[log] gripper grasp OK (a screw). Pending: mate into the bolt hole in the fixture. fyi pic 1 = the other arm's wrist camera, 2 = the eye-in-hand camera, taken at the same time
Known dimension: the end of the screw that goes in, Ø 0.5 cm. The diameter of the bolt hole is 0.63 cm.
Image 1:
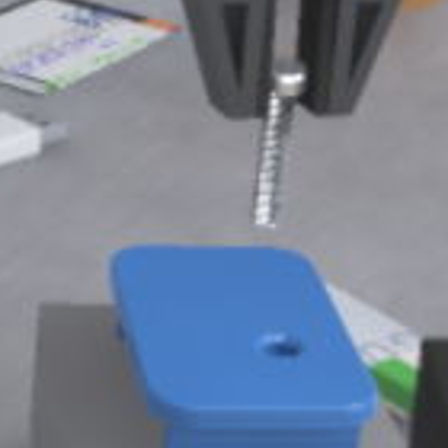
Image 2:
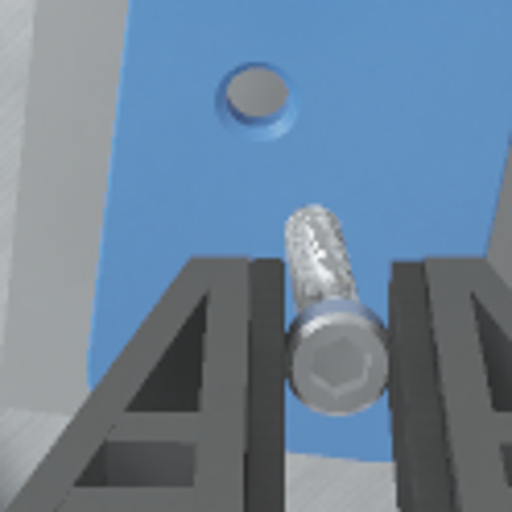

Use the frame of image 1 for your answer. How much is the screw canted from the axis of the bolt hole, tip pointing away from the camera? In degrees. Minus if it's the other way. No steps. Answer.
8.7
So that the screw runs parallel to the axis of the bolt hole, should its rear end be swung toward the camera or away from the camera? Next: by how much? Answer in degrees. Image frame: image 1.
Away, 8.7 degrees
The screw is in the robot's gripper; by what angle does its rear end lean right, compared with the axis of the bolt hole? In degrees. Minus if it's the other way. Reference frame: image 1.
0.7
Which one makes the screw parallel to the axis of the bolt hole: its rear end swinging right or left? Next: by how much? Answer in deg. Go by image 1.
Left, 0.7 degrees
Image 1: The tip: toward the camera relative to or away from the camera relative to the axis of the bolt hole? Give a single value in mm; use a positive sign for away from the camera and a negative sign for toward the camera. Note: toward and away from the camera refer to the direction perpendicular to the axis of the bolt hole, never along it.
0.0
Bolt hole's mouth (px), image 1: (280, 345)
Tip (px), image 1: (263, 219)
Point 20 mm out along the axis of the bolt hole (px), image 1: (293, 242)
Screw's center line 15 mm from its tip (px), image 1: (274, 143)
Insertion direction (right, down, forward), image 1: [-0.07, 0.91, 0.40]
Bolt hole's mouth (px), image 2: (257, 102)
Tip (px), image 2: (312, 231)
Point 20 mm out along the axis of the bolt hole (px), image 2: (254, 190)
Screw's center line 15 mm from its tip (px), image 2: (324, 293)
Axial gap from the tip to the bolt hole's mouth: 23.5 mm
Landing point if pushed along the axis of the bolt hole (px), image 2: (308, 123)
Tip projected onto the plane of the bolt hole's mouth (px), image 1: (249, 341)
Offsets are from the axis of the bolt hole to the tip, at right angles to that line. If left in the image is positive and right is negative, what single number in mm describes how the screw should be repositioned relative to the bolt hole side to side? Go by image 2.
+5.0 mm
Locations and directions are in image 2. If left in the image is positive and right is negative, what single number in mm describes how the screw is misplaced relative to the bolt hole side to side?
-5.0 mm
